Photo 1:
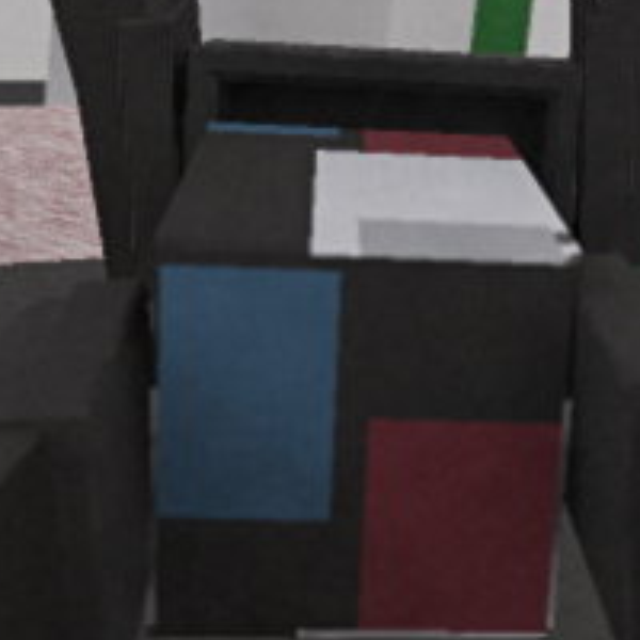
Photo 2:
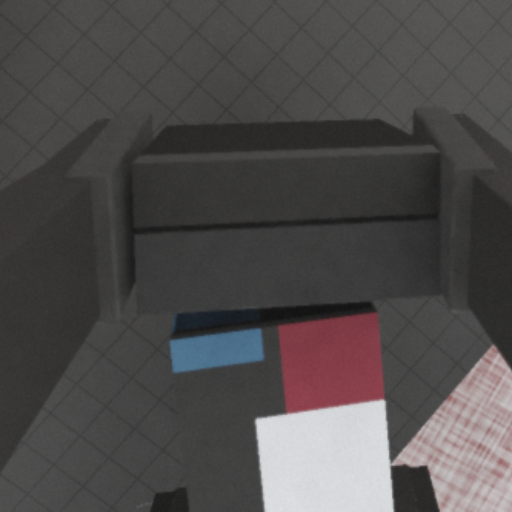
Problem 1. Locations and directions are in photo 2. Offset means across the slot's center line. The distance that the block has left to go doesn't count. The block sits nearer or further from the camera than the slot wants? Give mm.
Further, 1.5 mm.
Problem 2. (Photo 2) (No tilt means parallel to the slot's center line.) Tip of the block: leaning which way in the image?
Left
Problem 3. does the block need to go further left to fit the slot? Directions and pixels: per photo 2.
no
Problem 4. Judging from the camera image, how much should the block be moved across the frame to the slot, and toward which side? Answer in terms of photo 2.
2.7 mm toward the right
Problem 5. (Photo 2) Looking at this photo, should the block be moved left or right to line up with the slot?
It should be moved right.
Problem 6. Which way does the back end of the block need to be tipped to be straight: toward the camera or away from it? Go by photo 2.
The back end needs to be tipped toward the camera.
